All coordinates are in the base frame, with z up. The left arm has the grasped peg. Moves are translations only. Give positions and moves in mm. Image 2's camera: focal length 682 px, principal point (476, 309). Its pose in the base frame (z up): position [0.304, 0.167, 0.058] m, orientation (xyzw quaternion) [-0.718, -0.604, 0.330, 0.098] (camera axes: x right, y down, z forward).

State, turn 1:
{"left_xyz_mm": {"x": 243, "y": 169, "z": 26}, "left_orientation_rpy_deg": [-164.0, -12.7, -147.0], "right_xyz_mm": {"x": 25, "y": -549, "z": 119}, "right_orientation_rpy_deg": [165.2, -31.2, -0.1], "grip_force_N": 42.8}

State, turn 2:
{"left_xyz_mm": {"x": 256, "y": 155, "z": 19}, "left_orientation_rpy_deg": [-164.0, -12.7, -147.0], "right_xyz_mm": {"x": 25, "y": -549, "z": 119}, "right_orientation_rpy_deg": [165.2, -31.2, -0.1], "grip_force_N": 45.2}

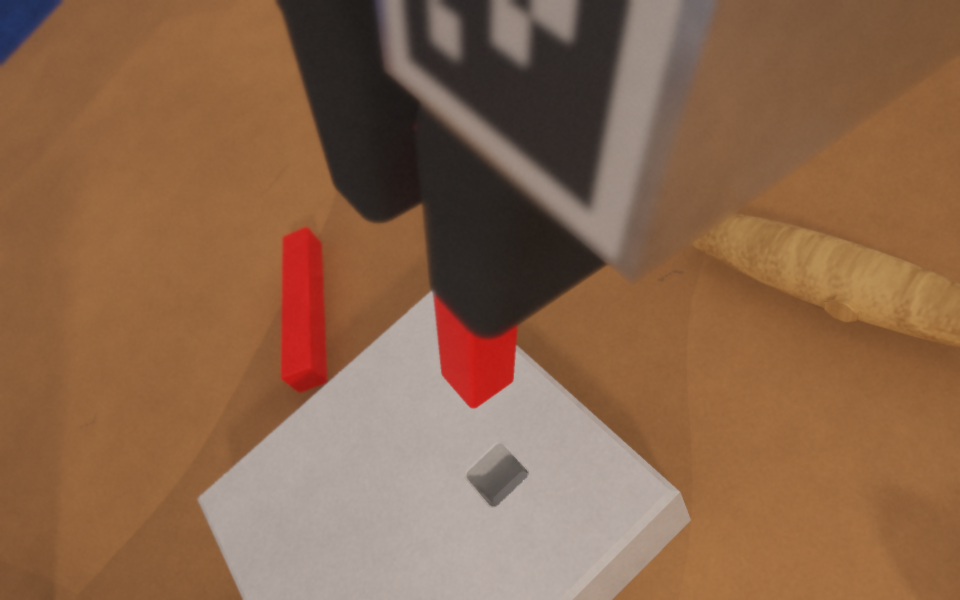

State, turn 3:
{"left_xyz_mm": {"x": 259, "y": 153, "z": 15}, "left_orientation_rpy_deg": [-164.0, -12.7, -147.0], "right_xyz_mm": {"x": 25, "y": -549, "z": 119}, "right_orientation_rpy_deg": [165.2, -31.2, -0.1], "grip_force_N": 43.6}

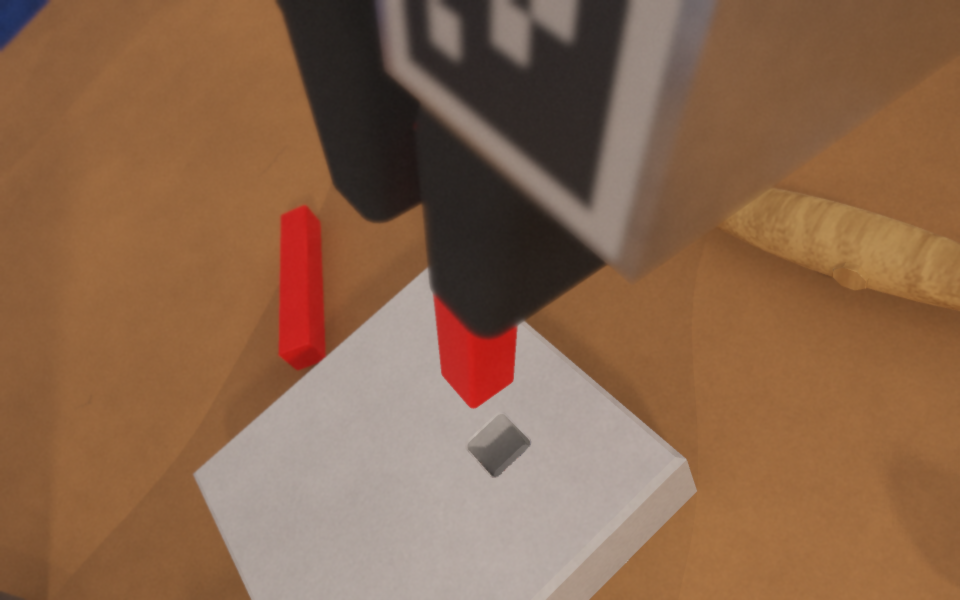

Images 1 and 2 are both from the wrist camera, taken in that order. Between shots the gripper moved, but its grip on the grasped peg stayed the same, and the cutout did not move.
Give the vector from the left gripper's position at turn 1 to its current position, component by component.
{"x": 16, "y": -16, "z": -11}

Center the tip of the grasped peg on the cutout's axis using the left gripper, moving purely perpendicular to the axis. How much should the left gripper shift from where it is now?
{"x": 2, "y": -3, "z": 0}
